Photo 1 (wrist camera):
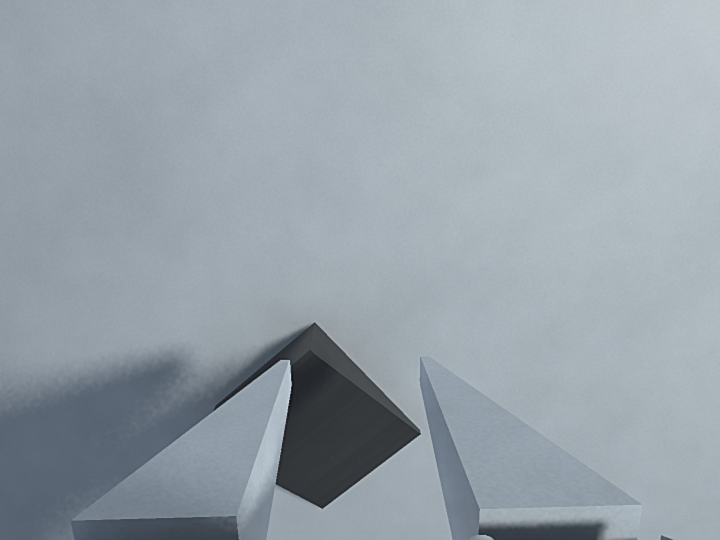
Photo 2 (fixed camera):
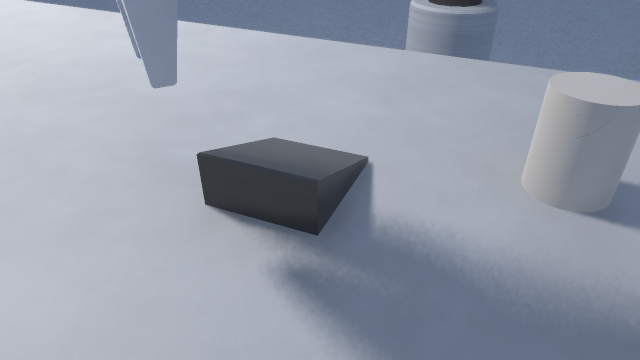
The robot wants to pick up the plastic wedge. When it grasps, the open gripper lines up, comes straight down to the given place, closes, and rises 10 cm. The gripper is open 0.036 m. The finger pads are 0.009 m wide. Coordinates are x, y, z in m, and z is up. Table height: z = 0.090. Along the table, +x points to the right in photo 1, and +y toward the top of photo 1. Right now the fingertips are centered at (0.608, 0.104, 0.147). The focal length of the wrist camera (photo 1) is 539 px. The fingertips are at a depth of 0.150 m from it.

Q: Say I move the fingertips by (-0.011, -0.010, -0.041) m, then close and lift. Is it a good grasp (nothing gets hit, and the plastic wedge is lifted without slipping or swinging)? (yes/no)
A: no
